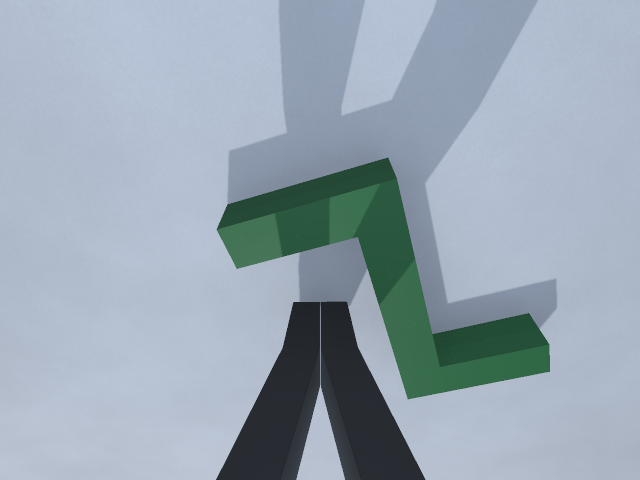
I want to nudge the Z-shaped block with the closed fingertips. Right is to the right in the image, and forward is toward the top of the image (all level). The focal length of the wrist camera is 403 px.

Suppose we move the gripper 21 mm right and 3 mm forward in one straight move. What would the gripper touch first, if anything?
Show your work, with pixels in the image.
Path of the gripper's tip: (320, 321) to (381, 314)
Height above the table: 9 mm to 9 mm
After 10 mm, a finger hits the Z-shaped block at (381, 313).
Answer: The Z-shaped block

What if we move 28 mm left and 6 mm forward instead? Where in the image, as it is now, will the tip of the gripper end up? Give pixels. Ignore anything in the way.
(237, 309)

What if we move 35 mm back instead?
(320, 387)

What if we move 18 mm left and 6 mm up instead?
(266, 333)

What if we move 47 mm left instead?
(183, 321)
